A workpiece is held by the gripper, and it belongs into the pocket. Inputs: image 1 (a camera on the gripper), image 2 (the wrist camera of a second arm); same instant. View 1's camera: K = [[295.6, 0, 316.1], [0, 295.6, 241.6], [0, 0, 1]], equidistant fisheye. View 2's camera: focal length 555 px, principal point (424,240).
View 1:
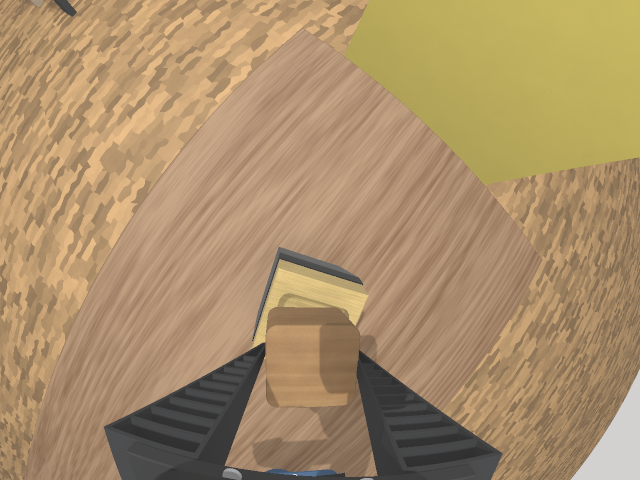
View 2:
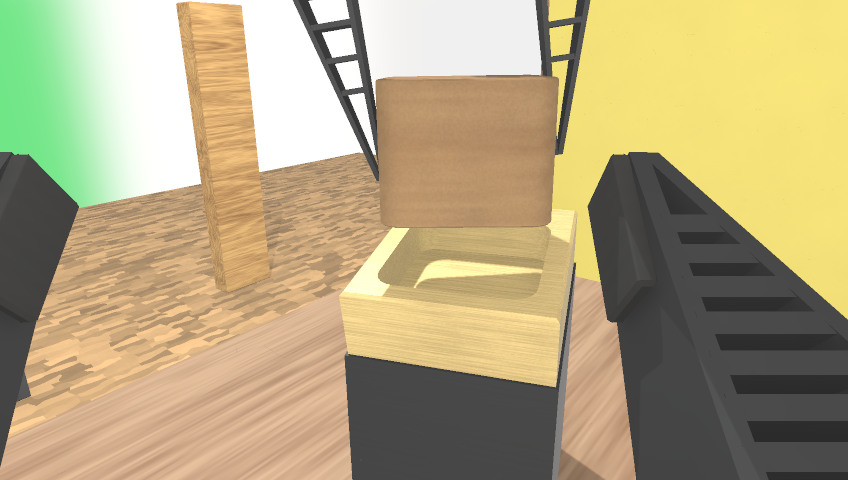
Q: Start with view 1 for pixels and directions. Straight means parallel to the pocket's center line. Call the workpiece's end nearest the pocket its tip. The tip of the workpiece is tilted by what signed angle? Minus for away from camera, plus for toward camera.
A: -10°
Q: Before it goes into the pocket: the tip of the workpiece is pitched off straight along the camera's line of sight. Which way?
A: Away from the lens
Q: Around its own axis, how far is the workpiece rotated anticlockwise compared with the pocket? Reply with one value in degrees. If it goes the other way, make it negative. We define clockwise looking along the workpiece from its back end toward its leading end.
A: 16
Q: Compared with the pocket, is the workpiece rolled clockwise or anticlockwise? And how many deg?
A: anticlockwise, 16°
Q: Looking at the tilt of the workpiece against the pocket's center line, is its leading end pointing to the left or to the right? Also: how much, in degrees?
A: left, 4°
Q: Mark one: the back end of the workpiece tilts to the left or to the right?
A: right
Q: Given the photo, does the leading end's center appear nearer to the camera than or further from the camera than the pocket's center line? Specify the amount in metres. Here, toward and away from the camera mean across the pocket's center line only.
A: nearer, 0.001 m
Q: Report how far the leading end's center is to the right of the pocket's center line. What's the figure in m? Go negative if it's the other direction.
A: -0.001
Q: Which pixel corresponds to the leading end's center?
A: (305,343)
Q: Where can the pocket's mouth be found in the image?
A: (306,332)
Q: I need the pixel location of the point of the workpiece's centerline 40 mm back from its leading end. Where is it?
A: (312,367)
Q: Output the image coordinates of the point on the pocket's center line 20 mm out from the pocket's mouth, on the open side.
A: (307,345)
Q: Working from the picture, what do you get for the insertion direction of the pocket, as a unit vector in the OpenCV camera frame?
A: [-0.08, -0.20, 0.98]
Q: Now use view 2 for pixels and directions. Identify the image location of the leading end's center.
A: (463,206)
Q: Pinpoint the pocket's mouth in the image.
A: (468,251)
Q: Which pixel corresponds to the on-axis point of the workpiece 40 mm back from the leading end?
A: (463,87)
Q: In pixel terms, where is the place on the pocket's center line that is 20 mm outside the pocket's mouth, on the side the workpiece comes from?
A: (467,200)
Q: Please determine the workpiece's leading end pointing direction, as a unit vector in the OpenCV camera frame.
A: [0.01, 0.95, 0.30]
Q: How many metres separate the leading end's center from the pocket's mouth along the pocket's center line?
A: 0.017 m
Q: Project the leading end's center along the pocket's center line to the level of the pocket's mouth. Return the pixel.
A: (464,250)
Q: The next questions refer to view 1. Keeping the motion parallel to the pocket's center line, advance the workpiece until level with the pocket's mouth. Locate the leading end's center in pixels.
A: (304,331)
